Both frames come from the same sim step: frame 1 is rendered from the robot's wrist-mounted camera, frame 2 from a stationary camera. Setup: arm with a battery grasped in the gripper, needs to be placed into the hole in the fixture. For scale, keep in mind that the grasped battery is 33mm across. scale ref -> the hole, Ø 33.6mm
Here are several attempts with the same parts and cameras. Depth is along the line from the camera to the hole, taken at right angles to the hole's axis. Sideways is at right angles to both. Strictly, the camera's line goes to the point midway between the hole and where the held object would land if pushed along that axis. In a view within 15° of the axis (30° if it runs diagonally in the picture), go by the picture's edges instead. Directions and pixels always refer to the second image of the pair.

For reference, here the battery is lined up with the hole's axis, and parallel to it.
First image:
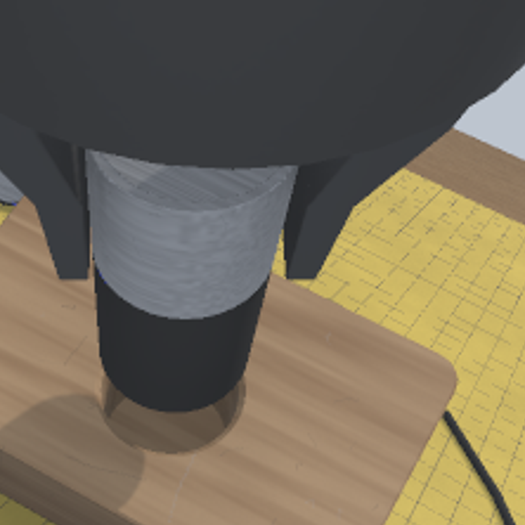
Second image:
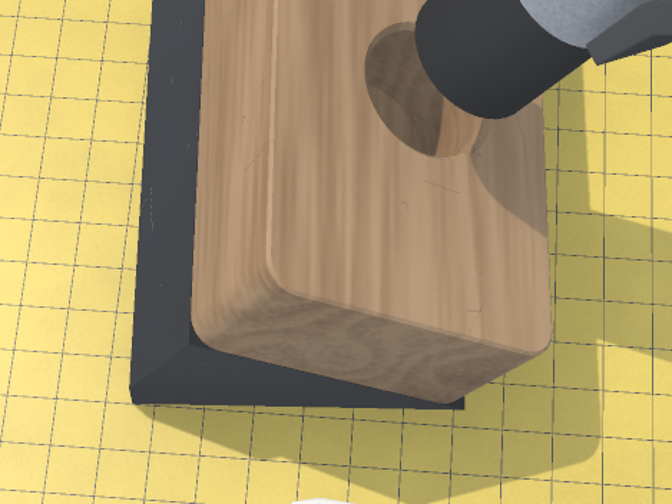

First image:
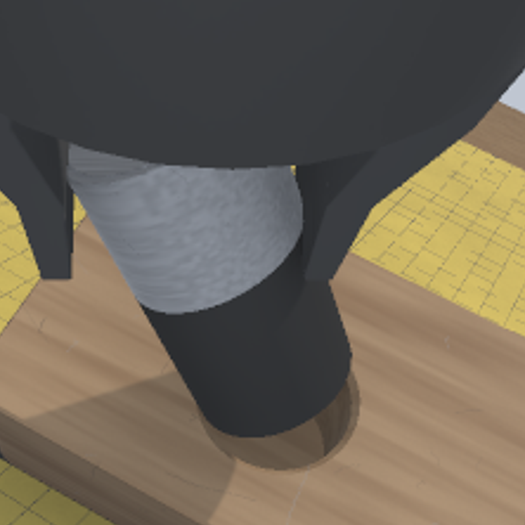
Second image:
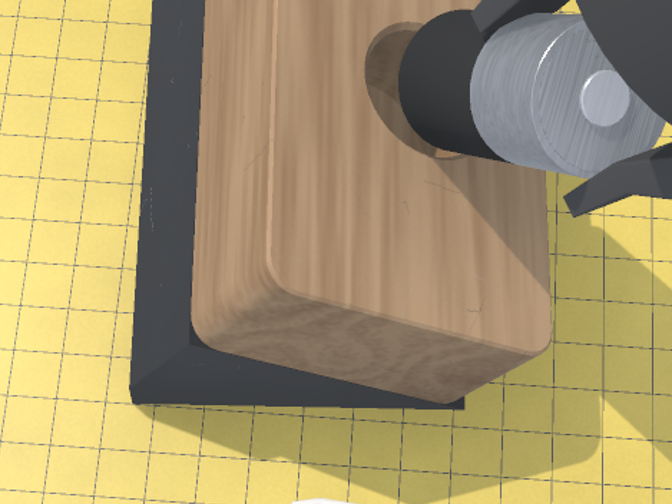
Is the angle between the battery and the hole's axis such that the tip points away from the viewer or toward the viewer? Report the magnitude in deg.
away, 25°
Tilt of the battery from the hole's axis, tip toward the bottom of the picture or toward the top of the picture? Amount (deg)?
up, 20°
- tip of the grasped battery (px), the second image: (461, 81)
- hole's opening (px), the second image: (429, 90)
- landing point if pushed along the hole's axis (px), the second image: (435, 101)

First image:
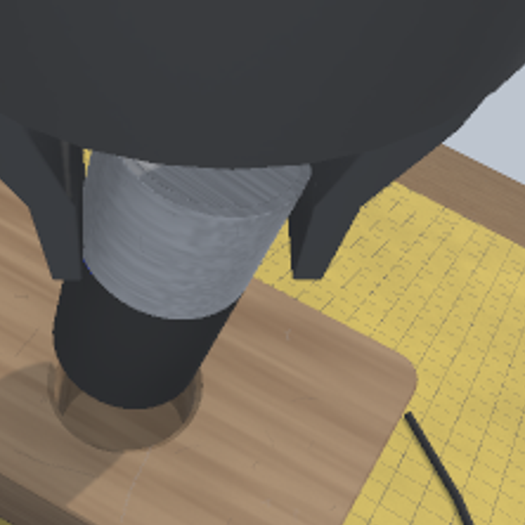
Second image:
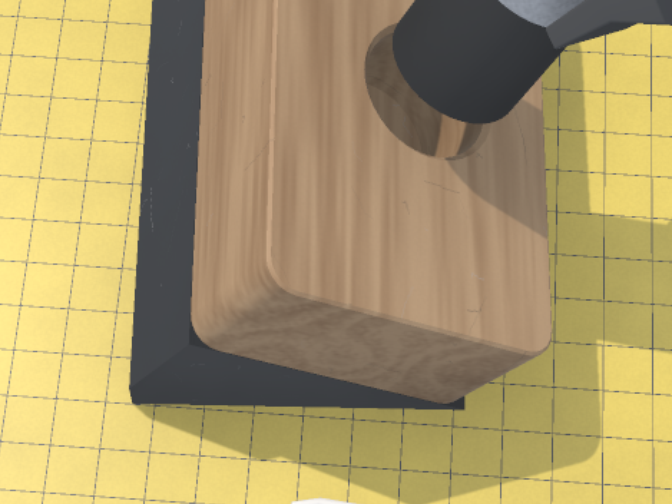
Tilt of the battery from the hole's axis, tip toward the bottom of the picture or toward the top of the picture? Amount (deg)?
down, 9°
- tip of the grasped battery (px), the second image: (454, 66)
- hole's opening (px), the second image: (429, 90)
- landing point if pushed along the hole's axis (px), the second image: (422, 92)
